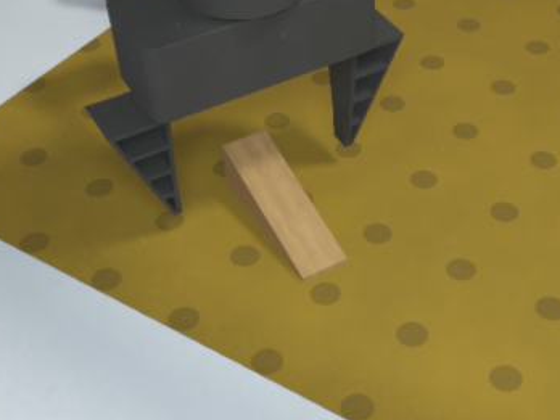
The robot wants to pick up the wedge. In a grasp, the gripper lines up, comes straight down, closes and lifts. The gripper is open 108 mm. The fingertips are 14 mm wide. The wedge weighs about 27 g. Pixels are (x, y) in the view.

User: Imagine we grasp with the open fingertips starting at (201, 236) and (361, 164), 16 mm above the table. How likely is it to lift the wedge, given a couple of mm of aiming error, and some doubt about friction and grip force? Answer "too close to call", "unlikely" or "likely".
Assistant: too close to call
